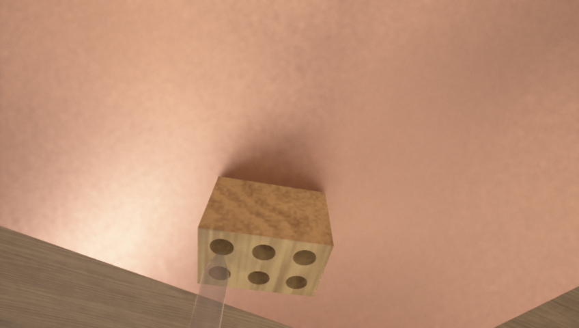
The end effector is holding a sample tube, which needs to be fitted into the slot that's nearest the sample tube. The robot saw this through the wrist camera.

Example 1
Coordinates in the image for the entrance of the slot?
[221, 247]

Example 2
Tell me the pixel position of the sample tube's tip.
[220, 253]

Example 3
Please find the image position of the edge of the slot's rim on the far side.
[219, 254]

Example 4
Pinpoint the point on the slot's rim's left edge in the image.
[209, 244]

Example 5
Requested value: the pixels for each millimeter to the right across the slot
1.8

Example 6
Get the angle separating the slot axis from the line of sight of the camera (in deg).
51

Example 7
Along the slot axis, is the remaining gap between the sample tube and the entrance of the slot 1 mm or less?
no

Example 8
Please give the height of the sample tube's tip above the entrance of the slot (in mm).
4

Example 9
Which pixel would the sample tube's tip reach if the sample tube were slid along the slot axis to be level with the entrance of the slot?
[221, 247]

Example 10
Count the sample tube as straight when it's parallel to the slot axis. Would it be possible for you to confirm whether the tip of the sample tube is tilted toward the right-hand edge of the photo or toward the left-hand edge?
It is tilted toward the left-hand edge.

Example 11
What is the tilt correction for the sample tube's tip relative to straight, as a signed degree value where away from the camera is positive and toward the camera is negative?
+3°

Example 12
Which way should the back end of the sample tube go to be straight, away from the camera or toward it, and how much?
Toward the camera, 3 degrees.

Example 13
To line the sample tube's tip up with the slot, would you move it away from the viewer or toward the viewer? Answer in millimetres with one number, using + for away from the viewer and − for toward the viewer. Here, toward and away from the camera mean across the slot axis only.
0
